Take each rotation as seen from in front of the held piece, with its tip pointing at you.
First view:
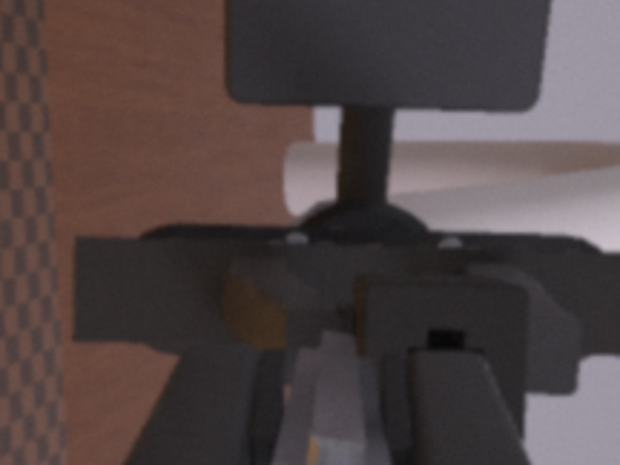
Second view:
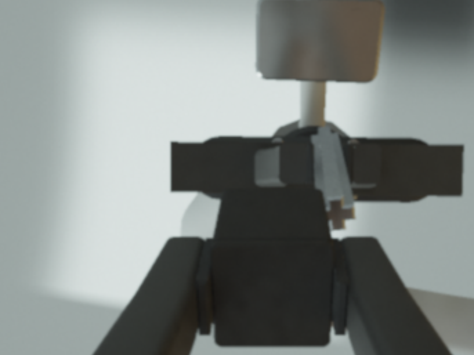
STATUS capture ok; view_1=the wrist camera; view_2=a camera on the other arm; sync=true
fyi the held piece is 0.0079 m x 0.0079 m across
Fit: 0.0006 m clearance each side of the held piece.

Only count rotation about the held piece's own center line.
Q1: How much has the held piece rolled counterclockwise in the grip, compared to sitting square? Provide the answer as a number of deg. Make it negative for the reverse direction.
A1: 7
